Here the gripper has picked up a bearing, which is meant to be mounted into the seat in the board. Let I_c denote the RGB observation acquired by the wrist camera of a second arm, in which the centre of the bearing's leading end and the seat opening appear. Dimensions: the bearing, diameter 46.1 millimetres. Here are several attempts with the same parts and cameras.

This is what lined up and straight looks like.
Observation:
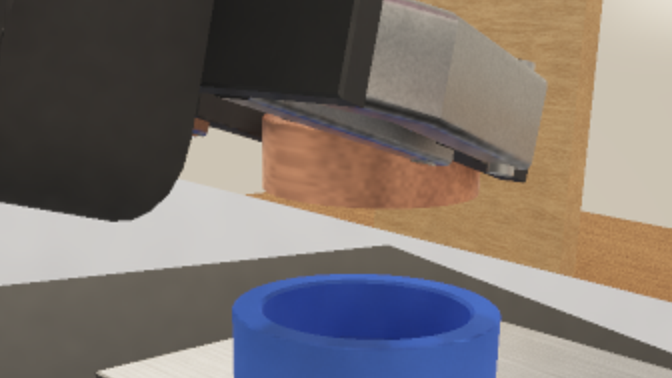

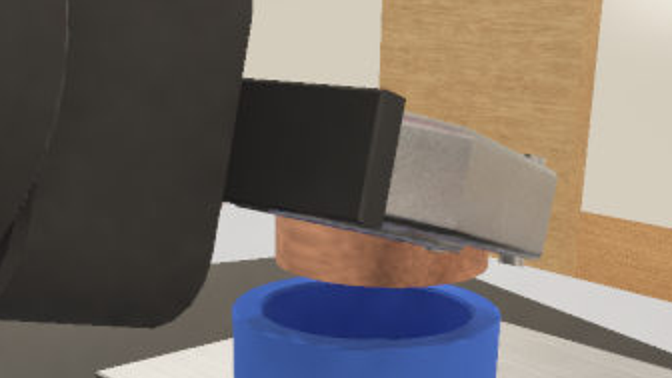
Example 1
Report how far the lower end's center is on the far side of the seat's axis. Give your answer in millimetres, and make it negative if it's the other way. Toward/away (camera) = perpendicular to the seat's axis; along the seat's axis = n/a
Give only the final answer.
-2
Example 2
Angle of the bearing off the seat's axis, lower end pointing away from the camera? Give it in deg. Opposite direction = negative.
0

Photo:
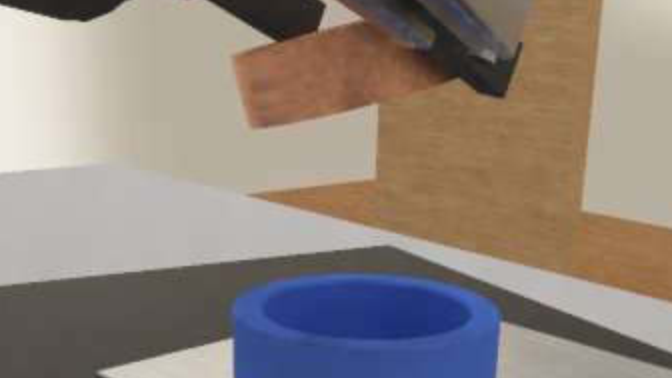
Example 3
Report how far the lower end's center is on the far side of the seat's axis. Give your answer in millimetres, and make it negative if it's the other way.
-3
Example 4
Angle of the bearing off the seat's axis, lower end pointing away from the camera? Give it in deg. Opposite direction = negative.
0

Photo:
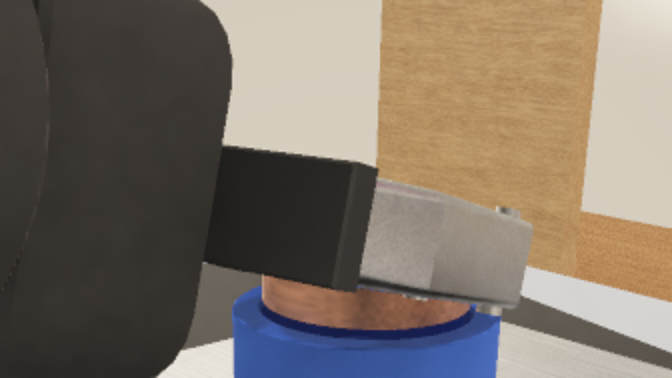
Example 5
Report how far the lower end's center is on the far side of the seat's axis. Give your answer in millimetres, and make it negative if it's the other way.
0
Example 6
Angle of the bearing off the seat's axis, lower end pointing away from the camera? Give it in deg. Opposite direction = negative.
0

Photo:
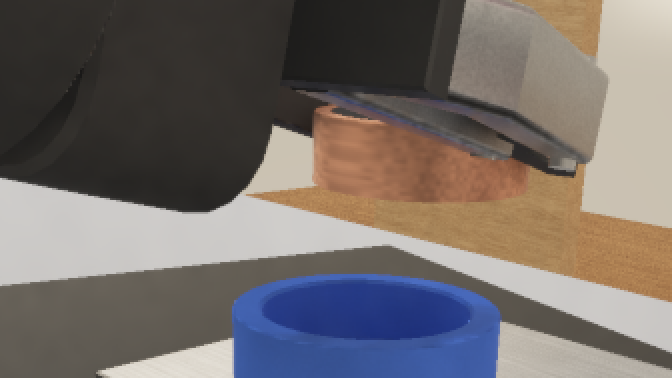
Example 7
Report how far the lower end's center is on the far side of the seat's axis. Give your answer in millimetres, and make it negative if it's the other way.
2
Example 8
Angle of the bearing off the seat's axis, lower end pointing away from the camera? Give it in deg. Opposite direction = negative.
0

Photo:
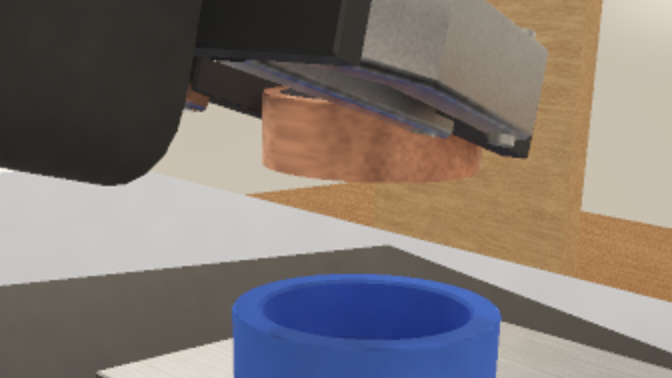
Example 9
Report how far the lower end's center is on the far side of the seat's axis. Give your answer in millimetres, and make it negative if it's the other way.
0
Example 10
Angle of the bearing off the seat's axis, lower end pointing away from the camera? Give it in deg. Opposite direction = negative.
0

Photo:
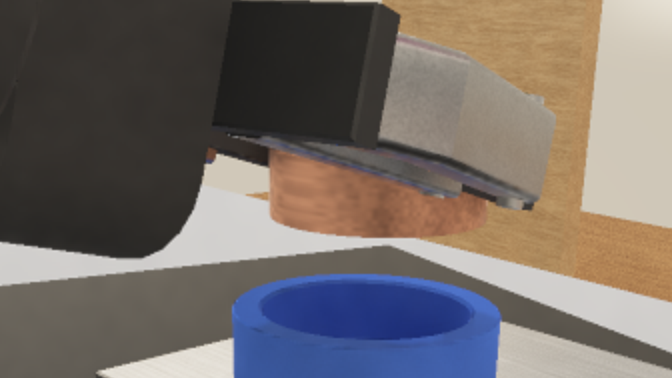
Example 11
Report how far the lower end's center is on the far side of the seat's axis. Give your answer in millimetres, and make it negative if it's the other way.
-2
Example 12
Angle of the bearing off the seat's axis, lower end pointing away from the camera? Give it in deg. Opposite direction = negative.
0
